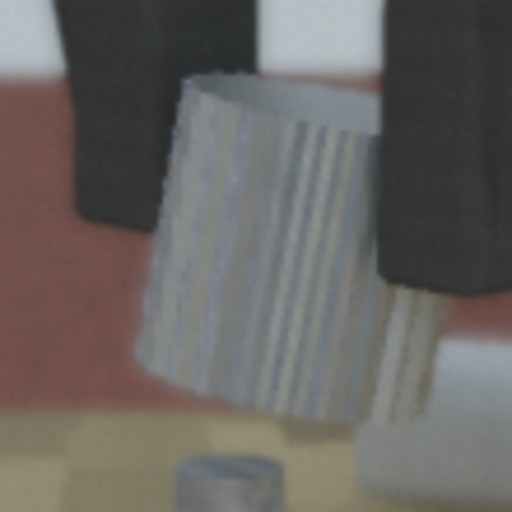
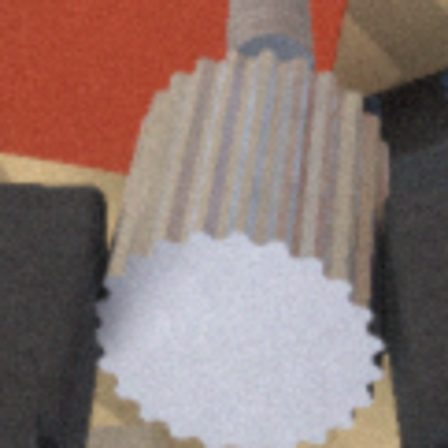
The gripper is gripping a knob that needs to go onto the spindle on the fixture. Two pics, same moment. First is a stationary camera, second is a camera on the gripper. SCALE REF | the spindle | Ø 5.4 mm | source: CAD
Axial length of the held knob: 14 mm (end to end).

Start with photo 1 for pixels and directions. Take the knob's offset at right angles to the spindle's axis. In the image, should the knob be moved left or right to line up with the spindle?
Left

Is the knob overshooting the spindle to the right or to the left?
right

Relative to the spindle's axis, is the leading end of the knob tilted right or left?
left

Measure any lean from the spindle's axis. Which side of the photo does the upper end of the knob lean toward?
The right.

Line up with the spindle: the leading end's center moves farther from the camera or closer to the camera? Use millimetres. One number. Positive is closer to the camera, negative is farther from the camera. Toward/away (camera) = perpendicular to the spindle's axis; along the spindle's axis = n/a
1.7

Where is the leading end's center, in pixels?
[280, 383]

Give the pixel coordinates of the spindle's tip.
[230, 466]

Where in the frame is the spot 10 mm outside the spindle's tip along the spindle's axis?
[230, 267]

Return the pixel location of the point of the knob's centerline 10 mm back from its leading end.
[318, 185]

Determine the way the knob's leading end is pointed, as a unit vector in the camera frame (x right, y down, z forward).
[-0.17, 0.94, 0.30]

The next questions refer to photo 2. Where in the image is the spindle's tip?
[271, 74]

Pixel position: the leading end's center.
[263, 153]

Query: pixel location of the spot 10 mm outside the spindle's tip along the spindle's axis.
[274, 170]

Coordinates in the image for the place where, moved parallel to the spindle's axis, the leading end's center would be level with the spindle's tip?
[262, 118]

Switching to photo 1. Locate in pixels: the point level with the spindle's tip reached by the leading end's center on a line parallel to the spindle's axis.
[280, 457]

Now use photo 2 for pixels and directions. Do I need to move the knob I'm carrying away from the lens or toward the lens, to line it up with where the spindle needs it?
I need to move it toward the lens.

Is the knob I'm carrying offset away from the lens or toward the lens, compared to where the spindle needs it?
It's offset away from the lens.
